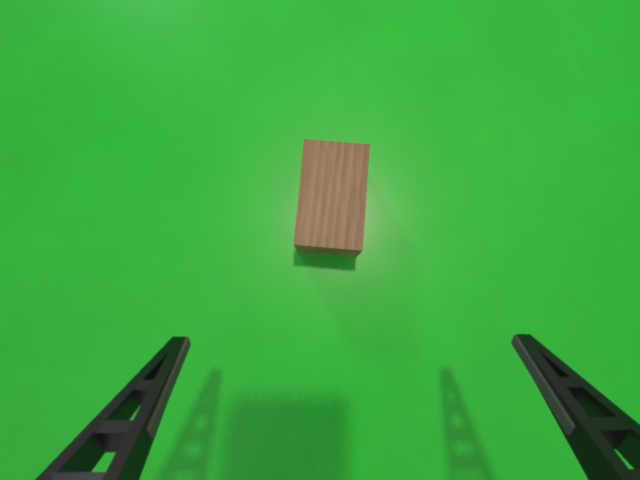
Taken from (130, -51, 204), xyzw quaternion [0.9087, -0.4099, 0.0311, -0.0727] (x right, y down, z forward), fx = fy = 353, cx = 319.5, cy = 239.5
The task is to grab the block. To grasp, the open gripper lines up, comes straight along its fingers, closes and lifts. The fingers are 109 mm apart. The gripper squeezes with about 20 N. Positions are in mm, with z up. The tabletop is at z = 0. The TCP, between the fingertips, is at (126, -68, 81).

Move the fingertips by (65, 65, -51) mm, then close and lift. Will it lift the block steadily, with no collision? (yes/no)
yes

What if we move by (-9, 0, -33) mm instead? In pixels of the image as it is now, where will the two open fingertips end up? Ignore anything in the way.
(203, 347) and (458, 345)

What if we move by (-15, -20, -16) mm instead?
(215, 402) and (508, 401)
